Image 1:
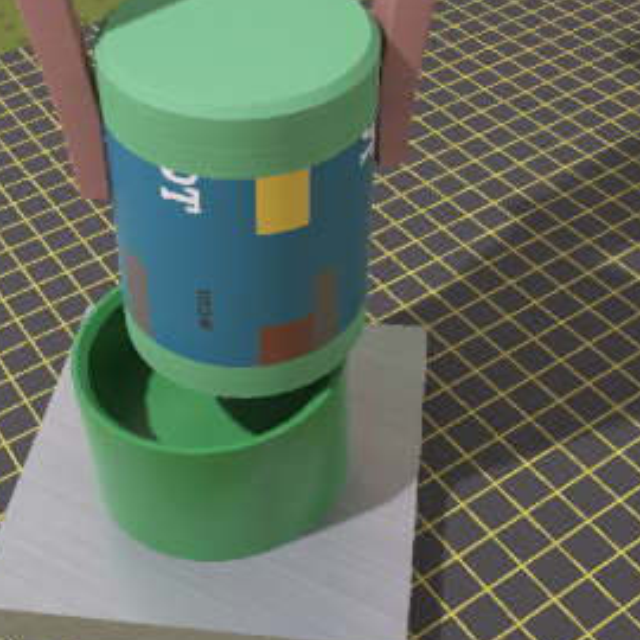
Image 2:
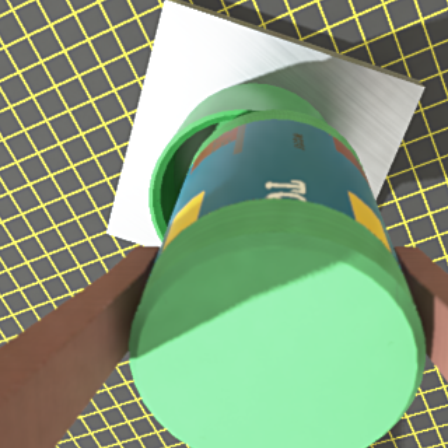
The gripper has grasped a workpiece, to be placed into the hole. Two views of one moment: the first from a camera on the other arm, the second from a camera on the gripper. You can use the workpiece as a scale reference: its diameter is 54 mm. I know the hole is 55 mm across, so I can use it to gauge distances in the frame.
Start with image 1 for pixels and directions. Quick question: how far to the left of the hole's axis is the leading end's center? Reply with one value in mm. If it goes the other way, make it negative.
-9

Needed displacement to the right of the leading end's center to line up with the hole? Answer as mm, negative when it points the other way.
-9

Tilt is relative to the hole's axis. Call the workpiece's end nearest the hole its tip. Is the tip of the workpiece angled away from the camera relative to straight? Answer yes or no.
yes

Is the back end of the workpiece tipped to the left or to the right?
right

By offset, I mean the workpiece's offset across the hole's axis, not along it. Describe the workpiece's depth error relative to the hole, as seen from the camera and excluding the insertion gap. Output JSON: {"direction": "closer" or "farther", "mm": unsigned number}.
{"direction": "farther", "mm": 6}
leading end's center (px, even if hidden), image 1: (246, 312)
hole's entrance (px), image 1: (209, 344)
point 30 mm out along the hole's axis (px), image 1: (196, 241)
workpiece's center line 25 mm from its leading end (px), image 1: (244, 228)
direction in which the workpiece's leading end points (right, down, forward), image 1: [0.00, 0.79, 0.61]
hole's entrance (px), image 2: (245, 205)
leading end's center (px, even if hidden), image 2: (275, 193)
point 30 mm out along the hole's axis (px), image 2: (235, 253)
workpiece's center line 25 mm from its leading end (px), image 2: (275, 233)
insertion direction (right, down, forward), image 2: [0.07, -0.34, 0.94]
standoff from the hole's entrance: 3 mm
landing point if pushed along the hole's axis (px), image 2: (276, 190)
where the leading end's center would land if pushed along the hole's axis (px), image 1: (247, 320)
